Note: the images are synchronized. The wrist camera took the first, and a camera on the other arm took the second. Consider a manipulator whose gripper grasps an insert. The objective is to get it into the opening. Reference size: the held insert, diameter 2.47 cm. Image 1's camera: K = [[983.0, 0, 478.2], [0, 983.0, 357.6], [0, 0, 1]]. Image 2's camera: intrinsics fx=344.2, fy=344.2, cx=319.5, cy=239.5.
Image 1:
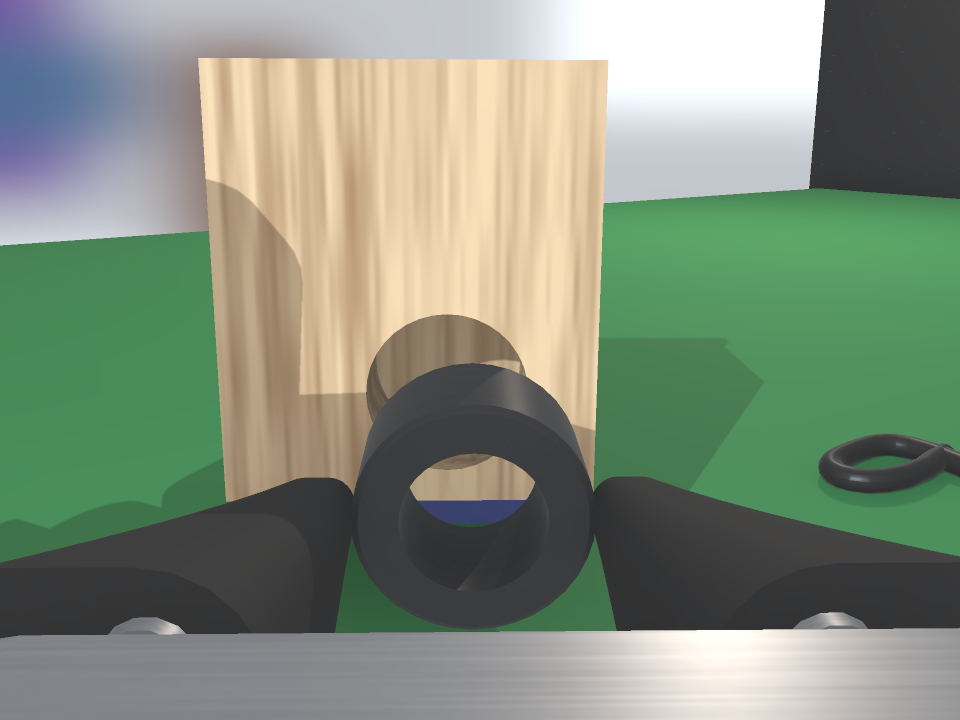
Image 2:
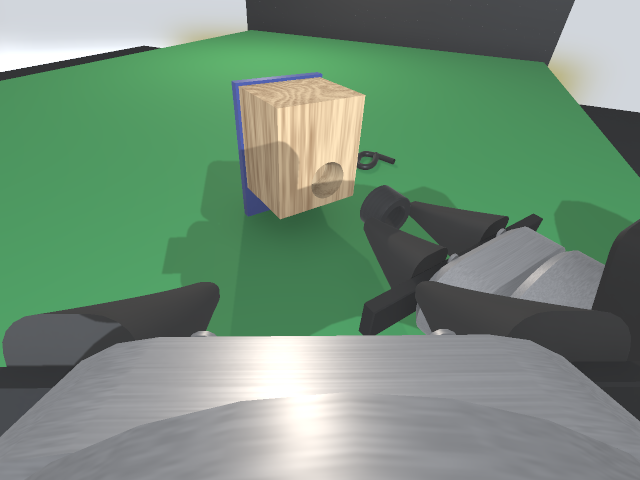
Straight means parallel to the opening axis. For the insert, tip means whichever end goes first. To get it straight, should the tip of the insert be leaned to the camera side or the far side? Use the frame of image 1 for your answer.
Lean it 2° to the far side.
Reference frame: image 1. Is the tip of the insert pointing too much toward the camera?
Yes
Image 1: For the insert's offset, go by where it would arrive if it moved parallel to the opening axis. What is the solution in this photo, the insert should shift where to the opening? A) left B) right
A
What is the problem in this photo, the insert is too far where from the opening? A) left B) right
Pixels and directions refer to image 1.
B
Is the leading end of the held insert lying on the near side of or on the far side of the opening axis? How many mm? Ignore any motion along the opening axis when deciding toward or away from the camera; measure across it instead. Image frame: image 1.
near side, 3.8 mm
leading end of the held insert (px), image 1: (471, 466)
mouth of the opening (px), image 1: (447, 393)
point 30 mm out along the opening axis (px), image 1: (445, 459)
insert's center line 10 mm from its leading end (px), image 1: (473, 503)
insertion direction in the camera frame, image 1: [-0.02, -0.25, 0.97]
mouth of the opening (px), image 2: (327, 180)
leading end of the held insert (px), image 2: (376, 204)
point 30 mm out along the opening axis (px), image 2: (357, 201)
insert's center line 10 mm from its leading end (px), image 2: (388, 213)
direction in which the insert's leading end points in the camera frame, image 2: [-0.57, -0.55, 0.61]
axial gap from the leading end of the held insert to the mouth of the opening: 42.8 mm
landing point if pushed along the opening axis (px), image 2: (332, 174)
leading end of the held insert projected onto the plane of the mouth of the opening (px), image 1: (467, 370)
